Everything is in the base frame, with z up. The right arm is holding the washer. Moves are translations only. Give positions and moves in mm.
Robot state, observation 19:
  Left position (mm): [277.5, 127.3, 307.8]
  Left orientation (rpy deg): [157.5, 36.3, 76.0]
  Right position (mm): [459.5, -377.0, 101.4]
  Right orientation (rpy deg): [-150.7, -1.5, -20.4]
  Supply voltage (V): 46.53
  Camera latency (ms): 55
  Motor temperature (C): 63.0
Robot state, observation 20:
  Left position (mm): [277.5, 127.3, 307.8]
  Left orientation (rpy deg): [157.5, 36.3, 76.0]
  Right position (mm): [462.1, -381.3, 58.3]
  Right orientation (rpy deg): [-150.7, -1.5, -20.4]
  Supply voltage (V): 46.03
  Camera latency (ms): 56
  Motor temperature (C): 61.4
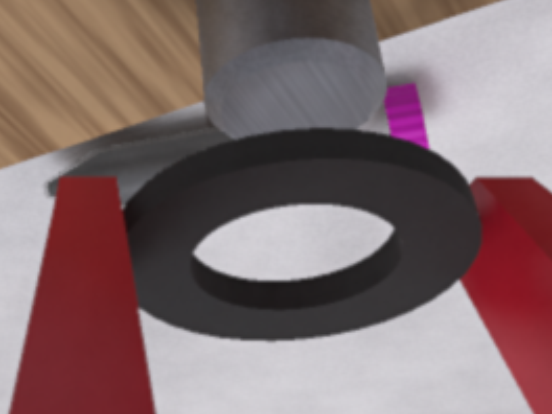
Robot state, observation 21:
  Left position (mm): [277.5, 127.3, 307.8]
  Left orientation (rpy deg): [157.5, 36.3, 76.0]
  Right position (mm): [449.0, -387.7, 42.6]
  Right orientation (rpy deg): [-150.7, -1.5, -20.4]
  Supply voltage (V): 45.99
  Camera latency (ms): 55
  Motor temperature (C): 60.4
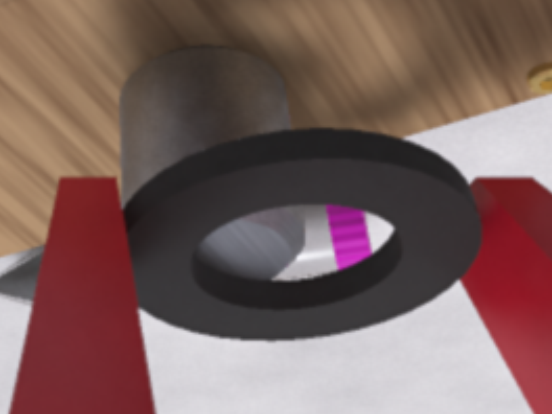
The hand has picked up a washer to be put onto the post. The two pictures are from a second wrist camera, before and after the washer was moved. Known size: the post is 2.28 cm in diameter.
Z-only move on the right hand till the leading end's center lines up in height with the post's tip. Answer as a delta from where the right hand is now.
[0.0, 0.0, -0.7]
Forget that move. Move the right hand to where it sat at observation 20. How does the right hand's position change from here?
[13.1, 6.4, 15.7]
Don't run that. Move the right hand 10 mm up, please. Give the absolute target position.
[449.0, -387.7, 52.6]
